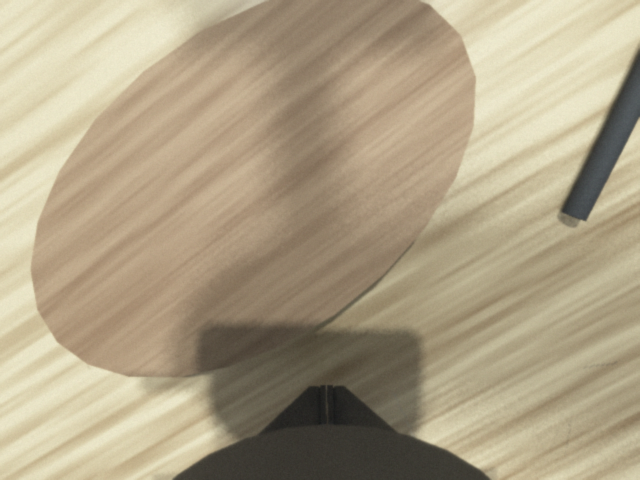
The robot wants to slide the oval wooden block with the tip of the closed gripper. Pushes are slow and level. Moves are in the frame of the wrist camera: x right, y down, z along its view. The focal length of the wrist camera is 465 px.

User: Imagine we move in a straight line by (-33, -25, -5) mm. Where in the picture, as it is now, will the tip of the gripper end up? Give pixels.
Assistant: (205, 306)

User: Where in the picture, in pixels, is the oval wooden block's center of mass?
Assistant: (249, 195)

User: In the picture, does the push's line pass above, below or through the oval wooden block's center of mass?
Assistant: Below it

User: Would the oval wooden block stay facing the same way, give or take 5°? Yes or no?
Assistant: No

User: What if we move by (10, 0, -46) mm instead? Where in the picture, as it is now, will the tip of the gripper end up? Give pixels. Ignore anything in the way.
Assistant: (383, 473)
